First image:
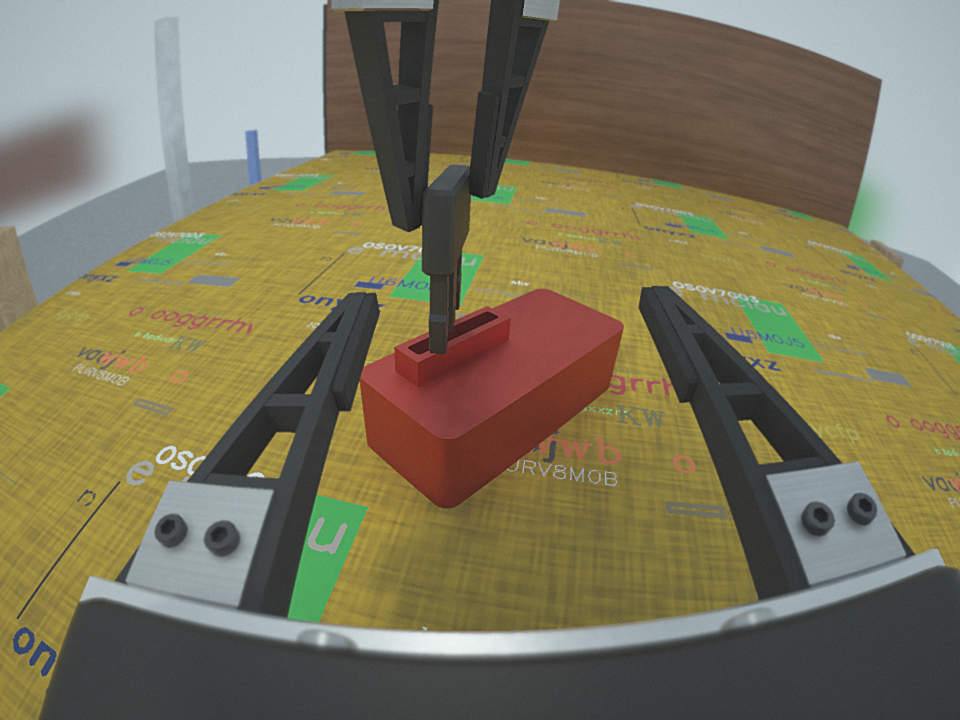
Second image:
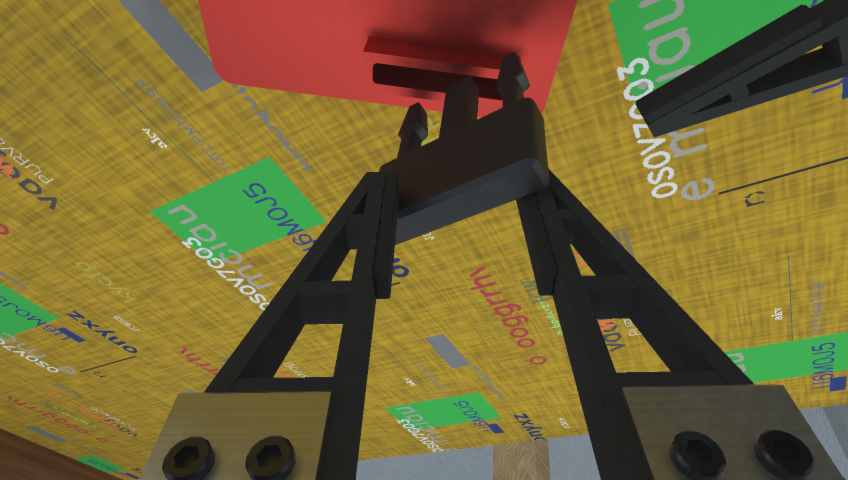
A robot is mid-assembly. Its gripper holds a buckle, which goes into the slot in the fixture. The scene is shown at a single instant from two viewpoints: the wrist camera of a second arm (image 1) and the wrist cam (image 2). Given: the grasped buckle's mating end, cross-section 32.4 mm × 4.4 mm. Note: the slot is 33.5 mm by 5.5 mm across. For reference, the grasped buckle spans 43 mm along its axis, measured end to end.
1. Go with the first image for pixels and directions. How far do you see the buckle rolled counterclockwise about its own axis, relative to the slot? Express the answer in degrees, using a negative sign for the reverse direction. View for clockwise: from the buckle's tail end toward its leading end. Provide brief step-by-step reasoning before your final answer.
Across its leading end, its midline runs from (438, 326) to (453, 327)
Matched to the slot, that would run from (440, 324) to (451, 330)
So it's rolled about 38° counterclockwise
Final answer: +38
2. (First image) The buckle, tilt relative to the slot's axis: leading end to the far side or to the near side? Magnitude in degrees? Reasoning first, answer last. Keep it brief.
Leading end at (445, 327)
30 mm back along its center line: (448, 225)
If it were straight, that would be at (448, 226)
The difference has a component of 0.7 px to the far side
At about 1.19 px/mm, that's 0.7 / 1.19 = 0.6 mm
Its tail end leans asin(0.6 / 30) = 1° that way, so its leading end points to the near side
Final answer: Near side, 1°
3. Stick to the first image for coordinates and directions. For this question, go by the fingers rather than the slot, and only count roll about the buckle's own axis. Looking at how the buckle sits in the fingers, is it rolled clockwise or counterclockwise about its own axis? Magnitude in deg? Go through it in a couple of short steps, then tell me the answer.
Across its leading end, its midline runs from (438, 326) to (453, 327)
Square in the fingers, that would run from (440, 324) to (451, 329)
So it's rolled about 31° counterclockwise
Final answer: Counterclockwise, 31°
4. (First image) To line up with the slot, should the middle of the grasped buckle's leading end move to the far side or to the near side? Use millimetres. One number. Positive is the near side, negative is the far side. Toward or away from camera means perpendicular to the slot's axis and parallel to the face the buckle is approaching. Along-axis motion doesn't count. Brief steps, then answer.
The first image: leading end at (445, 327), slot at (455, 331)
The second image: leading end at (462, 87), slot at (439, 82)
Let g be the gap along the axis, d the offset away from the first image's camera, and s the offset to the right in the first image
s ≈ -3.0 mm
In the first image it looks 1.1 mm out along the axis: 0.86 g + 0.51 d + 0.01 s = 1.1
In the second image it looks 5.6 mm across the axis (right is positive): -0.68 d - 0.73 s = 5.6
Solving: g = 4.3 mm, d = -5.0 mm
Final answer: -5.0
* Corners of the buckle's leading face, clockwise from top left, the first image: (446, 304), (460, 305), (445, 354), (428, 353)
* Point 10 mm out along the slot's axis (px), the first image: (457, 301)
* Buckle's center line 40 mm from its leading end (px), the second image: (450, 199)
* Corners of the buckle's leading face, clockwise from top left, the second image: (407, 107), (514, 50), (523, 66), (417, 120)
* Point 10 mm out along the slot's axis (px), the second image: (436, 103)
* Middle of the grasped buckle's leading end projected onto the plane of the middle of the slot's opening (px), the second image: (463, 79)
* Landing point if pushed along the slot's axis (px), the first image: (445, 339)
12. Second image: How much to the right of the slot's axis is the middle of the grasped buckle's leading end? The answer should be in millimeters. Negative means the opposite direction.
+5.7
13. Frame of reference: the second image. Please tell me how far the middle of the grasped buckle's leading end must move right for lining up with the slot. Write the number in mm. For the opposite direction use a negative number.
-5.7
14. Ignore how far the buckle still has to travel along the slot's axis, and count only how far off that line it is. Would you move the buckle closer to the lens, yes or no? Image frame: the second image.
No
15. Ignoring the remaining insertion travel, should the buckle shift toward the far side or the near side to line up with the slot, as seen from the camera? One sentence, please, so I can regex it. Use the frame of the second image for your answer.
It should shift toward the far side.
